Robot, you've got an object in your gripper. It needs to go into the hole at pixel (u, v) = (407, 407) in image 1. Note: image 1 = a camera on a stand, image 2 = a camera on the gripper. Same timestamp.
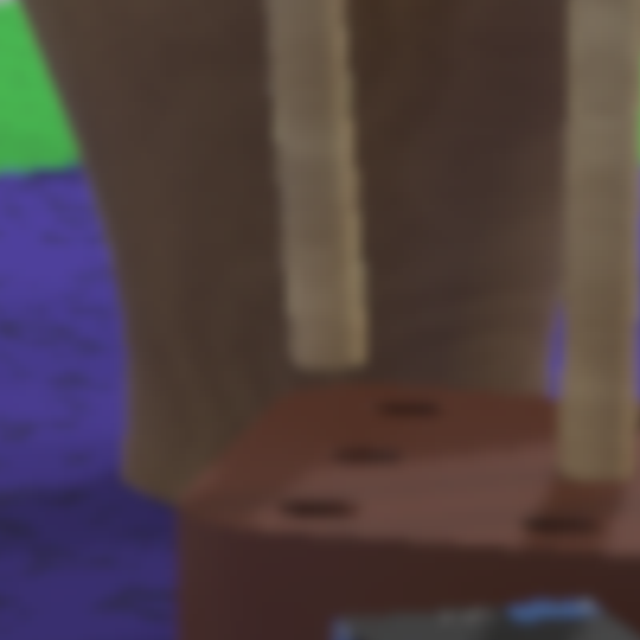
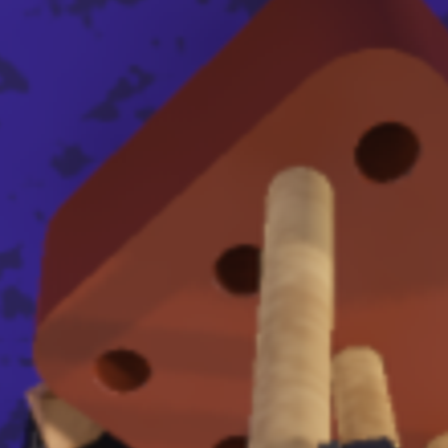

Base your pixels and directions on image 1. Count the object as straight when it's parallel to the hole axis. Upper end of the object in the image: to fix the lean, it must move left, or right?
right

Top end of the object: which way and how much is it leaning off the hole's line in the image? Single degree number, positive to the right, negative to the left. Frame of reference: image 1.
-5°

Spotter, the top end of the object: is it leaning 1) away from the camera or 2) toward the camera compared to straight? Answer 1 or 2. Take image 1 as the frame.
2

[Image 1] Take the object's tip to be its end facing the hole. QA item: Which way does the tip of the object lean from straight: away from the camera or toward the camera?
The tip leans 4° away from the camera.

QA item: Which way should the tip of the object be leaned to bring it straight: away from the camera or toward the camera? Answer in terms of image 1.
The tip should be leaned 4° toward the camera.

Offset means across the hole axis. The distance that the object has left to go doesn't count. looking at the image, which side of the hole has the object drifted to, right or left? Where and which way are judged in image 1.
left

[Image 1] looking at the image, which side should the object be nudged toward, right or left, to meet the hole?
right

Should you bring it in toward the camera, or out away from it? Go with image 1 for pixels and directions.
Out away from it

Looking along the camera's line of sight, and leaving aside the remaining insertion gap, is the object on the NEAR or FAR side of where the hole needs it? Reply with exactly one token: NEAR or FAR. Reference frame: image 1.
NEAR

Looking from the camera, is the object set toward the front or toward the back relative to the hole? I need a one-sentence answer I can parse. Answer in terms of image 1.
It is set toward the front.
